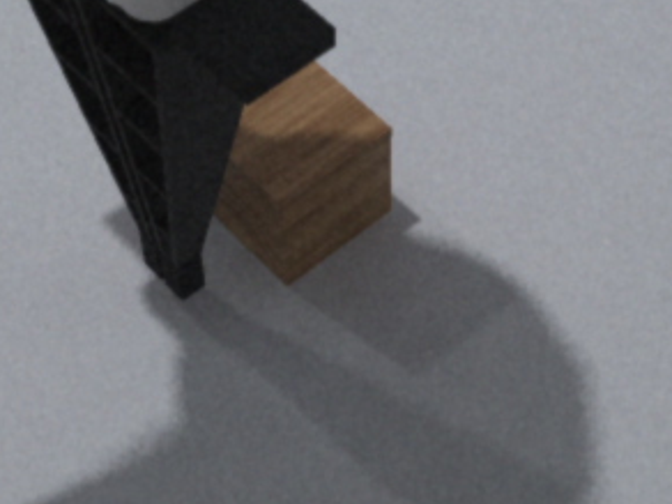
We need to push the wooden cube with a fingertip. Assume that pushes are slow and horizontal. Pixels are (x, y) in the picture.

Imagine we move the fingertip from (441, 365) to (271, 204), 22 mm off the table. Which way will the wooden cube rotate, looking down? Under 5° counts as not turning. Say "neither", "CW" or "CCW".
CW
